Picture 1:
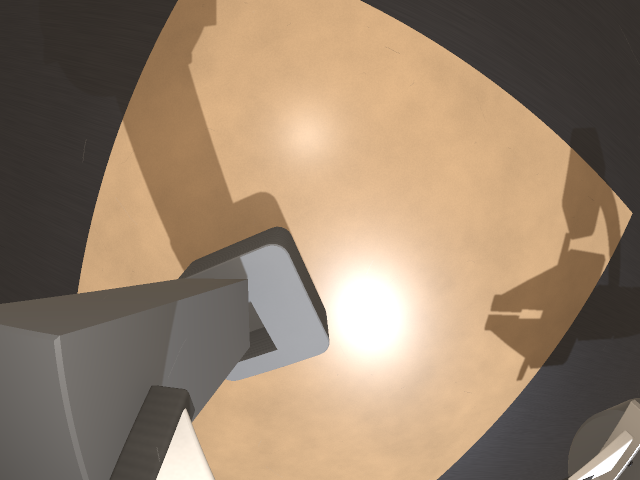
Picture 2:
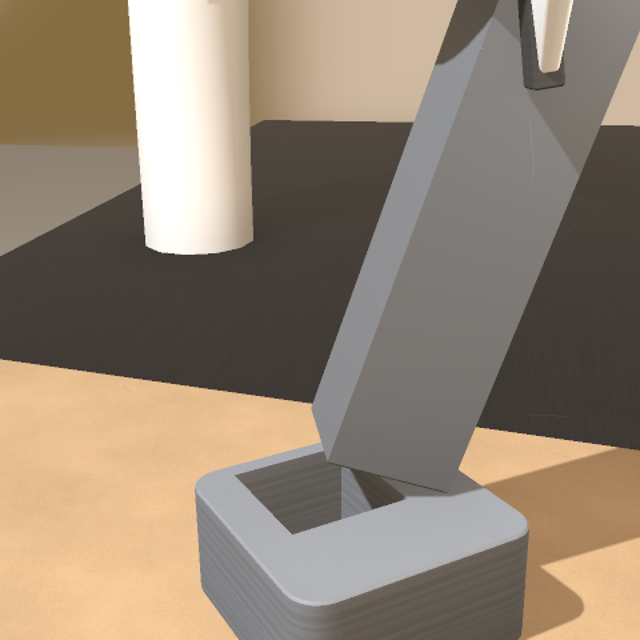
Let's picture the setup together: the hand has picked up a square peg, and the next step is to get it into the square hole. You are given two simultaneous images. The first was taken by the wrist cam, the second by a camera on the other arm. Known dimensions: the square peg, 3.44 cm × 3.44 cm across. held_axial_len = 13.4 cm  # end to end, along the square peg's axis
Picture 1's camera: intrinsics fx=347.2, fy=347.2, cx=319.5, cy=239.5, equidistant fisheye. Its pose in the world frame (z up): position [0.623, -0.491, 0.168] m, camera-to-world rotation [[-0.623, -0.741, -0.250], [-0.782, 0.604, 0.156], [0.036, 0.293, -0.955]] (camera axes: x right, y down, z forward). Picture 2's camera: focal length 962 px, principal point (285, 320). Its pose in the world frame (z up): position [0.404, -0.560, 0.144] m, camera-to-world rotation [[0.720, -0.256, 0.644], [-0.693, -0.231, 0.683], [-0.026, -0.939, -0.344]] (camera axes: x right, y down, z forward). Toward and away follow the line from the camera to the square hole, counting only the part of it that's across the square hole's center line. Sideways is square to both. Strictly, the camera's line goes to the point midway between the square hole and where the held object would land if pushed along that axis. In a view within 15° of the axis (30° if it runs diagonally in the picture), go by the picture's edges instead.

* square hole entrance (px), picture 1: (234, 334)
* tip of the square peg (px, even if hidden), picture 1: (216, 312)
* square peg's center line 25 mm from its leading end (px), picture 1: (200, 321)
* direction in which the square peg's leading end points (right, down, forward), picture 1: [-0.01, 0.05, 1.00]
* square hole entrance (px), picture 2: (318, 486)
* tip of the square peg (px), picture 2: (375, 450)
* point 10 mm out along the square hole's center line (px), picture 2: (318, 454)
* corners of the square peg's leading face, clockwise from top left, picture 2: (312, 411), (416, 439), (444, 492), (328, 463)
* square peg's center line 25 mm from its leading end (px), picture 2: (406, 370)
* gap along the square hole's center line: 6.2 mm
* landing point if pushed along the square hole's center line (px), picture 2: (375, 470)
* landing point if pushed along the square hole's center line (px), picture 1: (218, 306)
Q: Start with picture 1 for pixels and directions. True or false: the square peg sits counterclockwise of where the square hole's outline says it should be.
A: False.
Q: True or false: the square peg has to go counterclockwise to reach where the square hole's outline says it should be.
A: True.
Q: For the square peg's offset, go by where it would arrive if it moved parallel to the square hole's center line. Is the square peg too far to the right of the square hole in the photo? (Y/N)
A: N
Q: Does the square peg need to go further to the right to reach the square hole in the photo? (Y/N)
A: Y
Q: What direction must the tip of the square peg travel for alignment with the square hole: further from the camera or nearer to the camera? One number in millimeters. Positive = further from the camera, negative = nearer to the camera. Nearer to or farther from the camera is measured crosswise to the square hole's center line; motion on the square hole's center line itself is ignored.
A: 12.5
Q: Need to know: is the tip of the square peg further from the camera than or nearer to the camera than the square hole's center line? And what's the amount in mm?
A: 12.5 mm nearer
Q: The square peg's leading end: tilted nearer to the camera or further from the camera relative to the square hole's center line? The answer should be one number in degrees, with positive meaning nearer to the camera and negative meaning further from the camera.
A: -17
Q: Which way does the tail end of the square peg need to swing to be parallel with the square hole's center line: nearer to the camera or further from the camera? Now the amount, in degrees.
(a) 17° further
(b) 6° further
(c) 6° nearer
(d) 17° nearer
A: a
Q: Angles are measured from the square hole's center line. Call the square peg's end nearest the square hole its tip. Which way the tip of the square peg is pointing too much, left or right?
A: It points too much to the right.
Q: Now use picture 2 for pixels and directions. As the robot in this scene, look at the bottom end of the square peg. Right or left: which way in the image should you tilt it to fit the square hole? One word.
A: right
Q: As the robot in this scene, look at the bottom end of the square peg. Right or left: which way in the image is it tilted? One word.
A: left
